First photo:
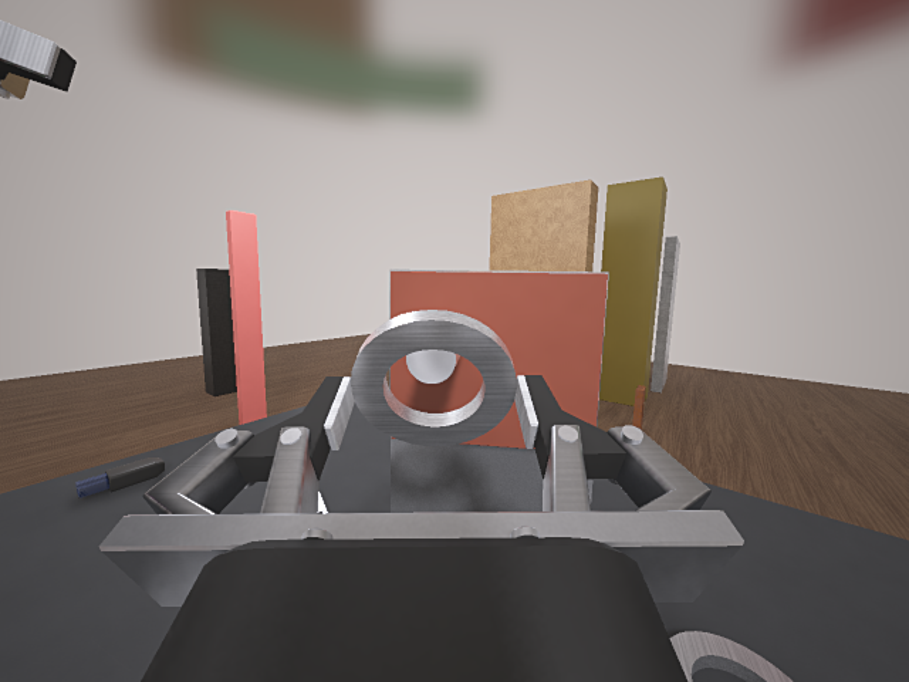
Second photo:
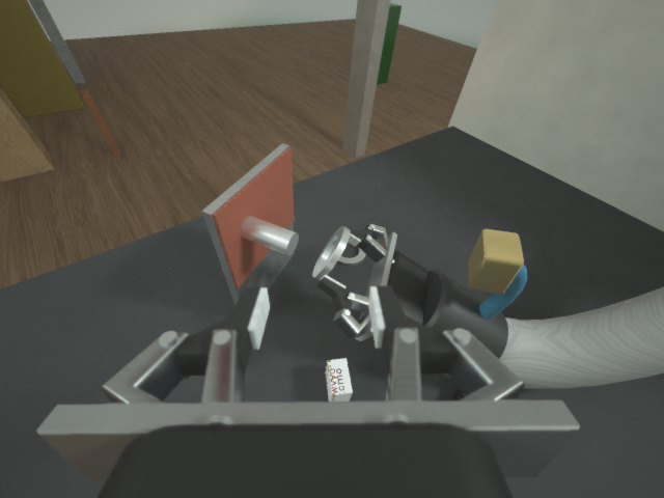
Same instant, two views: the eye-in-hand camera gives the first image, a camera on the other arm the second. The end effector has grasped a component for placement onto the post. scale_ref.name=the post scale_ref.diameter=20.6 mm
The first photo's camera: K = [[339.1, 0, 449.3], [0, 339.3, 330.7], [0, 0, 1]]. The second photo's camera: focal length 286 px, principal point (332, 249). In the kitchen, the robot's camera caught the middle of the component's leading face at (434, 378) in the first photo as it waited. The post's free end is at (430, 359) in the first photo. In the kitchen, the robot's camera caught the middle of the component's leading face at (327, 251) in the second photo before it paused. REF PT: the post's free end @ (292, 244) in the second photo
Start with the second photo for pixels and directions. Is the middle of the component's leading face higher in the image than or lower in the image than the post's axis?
Higher
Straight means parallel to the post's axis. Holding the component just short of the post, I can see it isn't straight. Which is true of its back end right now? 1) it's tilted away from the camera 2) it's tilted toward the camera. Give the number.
1
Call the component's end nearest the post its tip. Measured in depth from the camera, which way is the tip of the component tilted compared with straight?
Toward the camera
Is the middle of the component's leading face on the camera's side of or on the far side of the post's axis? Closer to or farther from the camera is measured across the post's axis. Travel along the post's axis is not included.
Far side
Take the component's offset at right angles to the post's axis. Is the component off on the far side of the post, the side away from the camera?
Yes
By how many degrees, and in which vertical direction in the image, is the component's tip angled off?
10° up
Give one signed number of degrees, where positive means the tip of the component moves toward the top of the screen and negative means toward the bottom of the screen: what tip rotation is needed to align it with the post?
-10
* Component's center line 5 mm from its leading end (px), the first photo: (434, 389)
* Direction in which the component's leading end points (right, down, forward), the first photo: [0.00, -0.53, 0.85]
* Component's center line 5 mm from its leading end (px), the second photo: (332, 254)
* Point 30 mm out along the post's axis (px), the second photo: (324, 256)
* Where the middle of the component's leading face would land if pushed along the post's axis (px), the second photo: (296, 239)
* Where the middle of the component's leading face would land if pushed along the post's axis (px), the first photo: (446, 359)
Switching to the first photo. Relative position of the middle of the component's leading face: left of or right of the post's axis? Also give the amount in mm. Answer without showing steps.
Right, 7 mm
